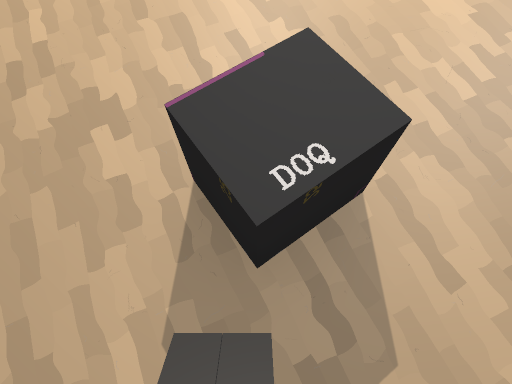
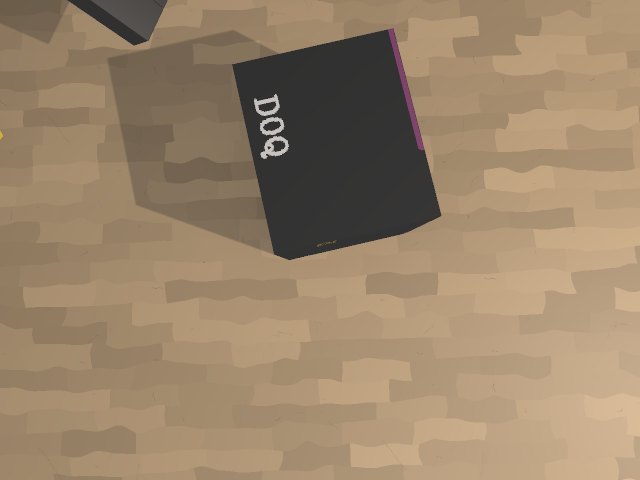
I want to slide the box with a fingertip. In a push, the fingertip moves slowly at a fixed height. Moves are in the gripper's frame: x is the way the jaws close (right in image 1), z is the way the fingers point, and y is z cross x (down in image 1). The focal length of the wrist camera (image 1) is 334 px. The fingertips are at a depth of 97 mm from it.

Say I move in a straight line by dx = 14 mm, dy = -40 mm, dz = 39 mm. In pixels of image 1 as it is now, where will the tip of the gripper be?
[269, 182]

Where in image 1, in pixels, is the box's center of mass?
[281, 156]

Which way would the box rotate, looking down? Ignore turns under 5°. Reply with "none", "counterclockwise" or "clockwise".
none
